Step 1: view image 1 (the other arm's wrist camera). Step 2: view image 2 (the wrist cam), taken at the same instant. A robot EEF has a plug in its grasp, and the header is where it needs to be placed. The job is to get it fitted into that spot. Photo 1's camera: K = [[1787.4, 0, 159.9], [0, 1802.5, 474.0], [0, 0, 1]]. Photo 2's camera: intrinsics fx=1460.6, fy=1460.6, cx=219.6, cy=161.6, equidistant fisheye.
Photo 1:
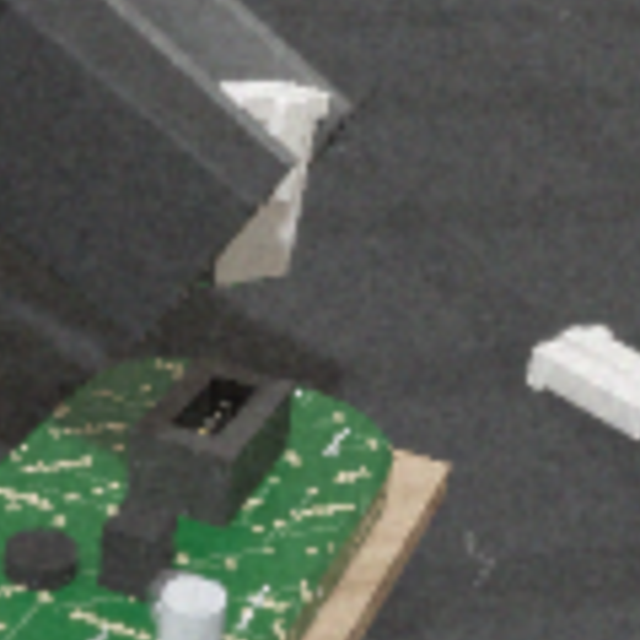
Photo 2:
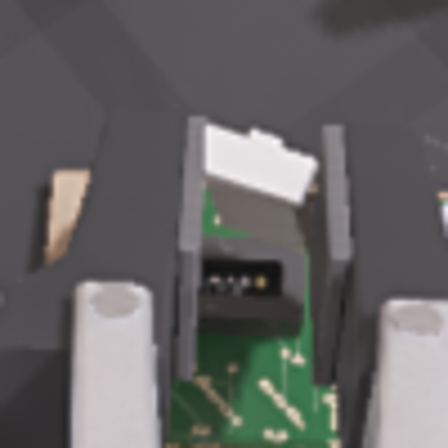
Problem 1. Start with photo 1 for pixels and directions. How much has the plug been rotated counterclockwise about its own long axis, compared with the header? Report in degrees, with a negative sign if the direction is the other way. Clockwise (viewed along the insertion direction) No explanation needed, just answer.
-20

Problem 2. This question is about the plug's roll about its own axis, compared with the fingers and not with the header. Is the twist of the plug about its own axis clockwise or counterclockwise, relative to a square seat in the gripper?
clockwise

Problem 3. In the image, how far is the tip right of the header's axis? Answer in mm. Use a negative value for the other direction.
+0.4

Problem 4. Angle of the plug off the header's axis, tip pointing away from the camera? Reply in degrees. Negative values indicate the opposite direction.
-9

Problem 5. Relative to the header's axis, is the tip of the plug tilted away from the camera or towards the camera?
towards

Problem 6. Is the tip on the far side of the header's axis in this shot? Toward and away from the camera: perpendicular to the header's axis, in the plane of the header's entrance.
no

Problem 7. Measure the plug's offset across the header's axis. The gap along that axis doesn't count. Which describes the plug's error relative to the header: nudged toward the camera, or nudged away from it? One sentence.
It's nudged toward the camera.

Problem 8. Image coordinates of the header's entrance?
[215, 405]

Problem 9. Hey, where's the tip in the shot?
[233, 275]

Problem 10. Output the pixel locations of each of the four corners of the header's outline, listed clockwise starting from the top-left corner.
[213, 375], [259, 387], [216, 437], [169, 424]

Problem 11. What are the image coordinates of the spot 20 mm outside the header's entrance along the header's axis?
[235, 219]

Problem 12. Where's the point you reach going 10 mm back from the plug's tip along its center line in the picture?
[251, 170]

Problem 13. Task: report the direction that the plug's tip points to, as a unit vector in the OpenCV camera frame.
[-0.15, 0.91, 0.39]

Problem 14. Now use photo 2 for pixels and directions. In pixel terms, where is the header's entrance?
[238, 277]

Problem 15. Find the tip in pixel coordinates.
[269, 223]

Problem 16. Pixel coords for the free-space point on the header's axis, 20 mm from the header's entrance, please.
[245, 220]

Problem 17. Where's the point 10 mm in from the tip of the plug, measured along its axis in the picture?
[259, 190]

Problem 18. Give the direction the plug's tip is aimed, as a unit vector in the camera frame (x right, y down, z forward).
[0.14, 0.41, 0.90]

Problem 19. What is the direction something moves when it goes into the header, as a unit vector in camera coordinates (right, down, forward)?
[-0.03, 0.40, 0.92]

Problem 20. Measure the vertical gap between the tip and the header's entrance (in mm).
15.8

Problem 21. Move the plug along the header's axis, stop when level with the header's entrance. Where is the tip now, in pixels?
[261, 267]

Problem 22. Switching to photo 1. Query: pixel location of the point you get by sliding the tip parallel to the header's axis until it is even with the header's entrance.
[217, 422]
